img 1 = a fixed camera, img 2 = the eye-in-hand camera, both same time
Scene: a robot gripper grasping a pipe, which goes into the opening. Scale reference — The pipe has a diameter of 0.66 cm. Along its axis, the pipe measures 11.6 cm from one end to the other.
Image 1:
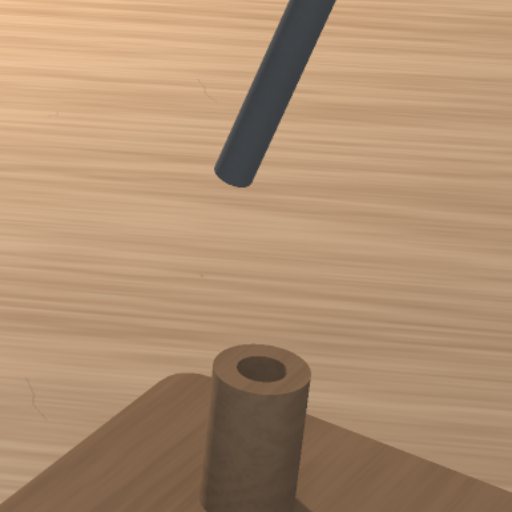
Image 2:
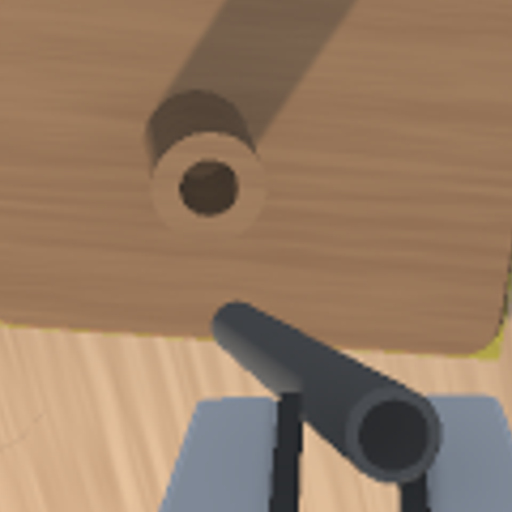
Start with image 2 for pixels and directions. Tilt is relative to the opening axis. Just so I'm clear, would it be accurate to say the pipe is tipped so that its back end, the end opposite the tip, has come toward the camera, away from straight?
Yes

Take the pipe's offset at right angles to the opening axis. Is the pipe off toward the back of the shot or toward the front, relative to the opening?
Toward the back

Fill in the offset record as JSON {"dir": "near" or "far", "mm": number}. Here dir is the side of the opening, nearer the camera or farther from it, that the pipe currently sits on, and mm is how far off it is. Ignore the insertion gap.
{"dir": "far", "mm": 8.5}

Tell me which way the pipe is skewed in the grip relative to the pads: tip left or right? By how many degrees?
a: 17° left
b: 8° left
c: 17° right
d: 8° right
b
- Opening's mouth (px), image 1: (262, 369)
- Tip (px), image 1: (233, 174)
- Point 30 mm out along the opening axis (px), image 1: (280, 209)
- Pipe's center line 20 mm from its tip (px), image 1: (278, 75)
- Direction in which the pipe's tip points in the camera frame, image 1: [-0.35, 0.79, 0.51]
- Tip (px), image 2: (237, 327)
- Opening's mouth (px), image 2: (209, 188)
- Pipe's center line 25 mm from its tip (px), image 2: (256, 340)
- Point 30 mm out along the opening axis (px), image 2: (228, 253)
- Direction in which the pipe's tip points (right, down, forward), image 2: [-0.14, 0.00, 0.99]
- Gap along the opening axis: 34.1 mm
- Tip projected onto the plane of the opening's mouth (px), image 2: (215, 244)
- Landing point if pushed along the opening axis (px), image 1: (213, 356)
